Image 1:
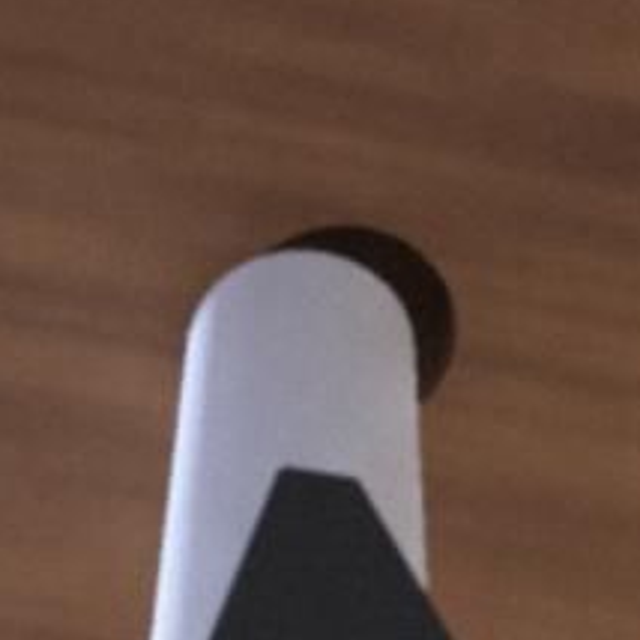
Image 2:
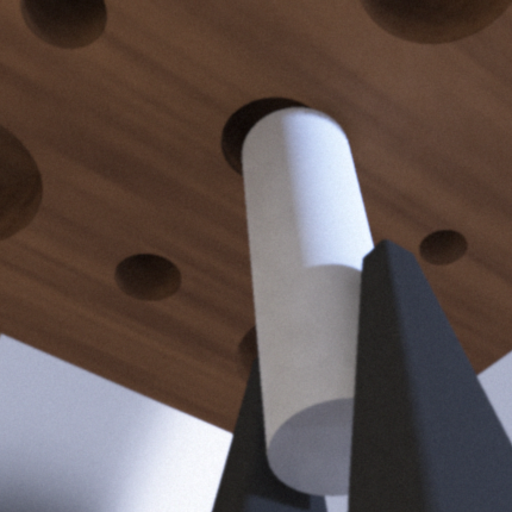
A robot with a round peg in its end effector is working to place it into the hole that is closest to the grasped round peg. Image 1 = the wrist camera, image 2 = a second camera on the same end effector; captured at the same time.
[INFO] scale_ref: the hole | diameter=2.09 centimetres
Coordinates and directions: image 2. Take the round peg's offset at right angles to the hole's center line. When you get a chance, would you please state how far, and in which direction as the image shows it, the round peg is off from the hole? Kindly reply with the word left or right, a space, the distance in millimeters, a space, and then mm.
right 3.8 mm
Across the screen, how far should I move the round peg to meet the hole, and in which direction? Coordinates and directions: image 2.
3.8 mm to the left
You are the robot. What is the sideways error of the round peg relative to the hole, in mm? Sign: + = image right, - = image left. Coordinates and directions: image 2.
+3.8 mm
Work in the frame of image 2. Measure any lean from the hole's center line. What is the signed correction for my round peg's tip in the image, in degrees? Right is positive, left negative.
4°
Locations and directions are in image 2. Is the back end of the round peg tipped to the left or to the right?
right
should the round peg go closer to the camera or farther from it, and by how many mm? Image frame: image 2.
closer to the camera, 1.0 mm
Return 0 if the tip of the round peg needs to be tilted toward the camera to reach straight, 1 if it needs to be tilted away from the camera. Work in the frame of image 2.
0
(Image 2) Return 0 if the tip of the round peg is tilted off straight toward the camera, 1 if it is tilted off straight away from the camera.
1
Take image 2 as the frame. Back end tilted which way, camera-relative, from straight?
Toward the camera.
